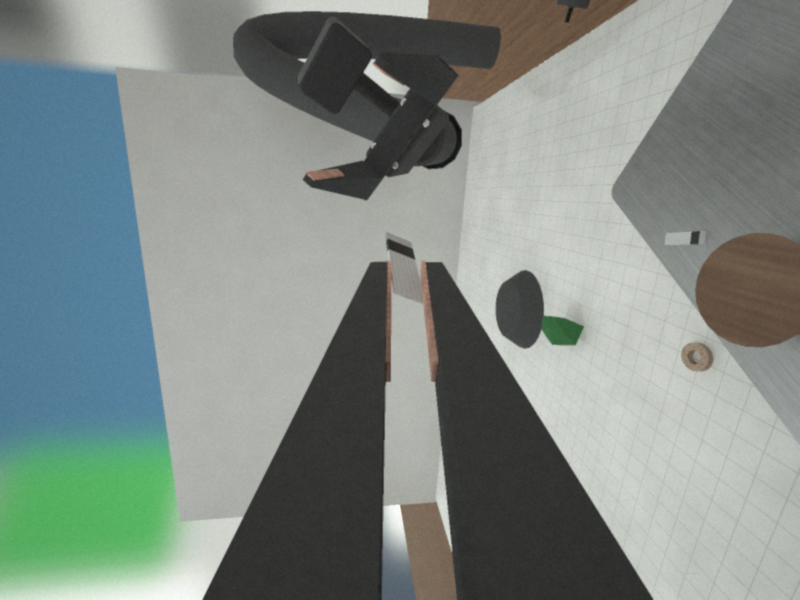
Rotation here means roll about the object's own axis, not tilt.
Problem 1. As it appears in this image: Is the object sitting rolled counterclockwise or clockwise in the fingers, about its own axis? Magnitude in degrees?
26° clockwise
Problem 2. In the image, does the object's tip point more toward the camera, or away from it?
away
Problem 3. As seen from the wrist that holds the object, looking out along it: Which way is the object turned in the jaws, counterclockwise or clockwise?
clockwise
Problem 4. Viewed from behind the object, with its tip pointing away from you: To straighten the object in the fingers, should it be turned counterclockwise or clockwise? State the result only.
counterclockwise
